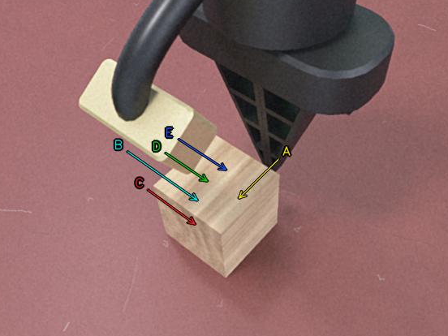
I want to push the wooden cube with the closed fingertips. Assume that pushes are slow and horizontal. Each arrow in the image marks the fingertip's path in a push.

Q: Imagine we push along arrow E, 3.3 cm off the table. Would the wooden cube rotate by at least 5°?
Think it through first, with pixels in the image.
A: The push goes from (178, 139) to (225, 169).
In the image, it goes mostly right.
The center of mass is at (219, 205). Projected to the push's height, it's at (218, 198).
The push's line passes above the center of mass.
Pushing right, above the center of mass, turns it clockwise.
Answer: Yes.
